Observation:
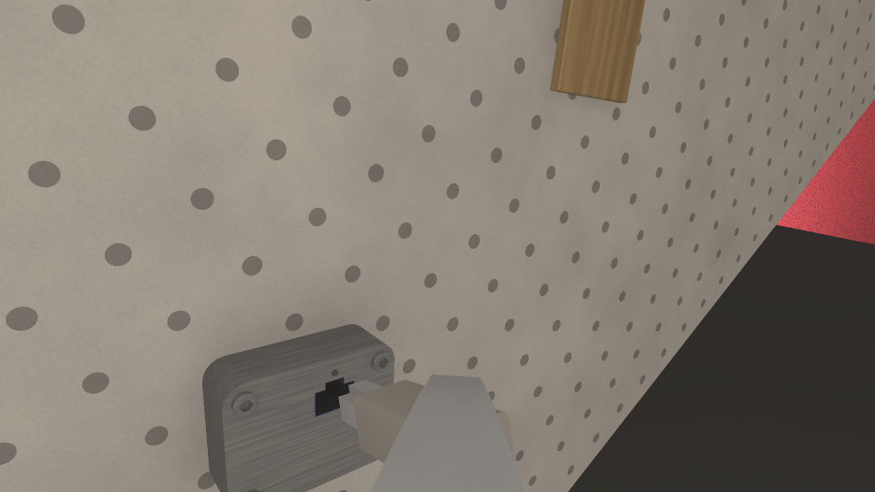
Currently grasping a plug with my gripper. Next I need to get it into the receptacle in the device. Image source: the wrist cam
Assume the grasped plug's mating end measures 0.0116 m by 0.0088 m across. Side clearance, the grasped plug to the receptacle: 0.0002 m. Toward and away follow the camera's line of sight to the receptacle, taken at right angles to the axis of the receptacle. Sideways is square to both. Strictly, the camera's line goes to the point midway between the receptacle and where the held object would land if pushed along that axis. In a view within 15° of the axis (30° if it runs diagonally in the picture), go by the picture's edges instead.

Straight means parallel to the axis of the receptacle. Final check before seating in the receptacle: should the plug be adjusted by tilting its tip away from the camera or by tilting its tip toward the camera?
It should be adjusted by tilting its tip 16° toward the camera.

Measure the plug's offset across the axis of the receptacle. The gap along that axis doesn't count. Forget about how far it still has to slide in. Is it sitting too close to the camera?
Yes

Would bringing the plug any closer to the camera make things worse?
Yes

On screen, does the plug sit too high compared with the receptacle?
Yes

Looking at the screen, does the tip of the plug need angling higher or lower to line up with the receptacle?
Higher
